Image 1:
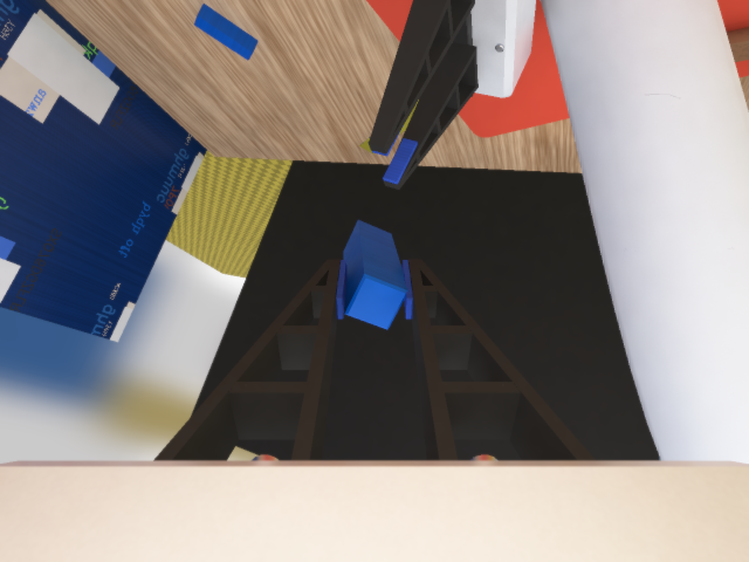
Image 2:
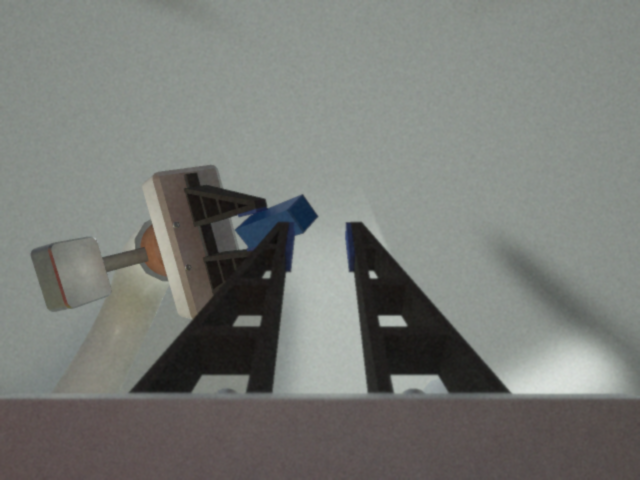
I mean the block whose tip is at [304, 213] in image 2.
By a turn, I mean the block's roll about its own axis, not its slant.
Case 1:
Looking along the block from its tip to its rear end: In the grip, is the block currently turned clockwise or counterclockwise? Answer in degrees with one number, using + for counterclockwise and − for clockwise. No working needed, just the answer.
24.9
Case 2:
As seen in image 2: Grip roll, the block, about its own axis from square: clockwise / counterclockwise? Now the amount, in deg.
24.9° counterclockwise
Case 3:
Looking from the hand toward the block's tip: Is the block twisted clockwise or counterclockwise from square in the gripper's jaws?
Clockwise
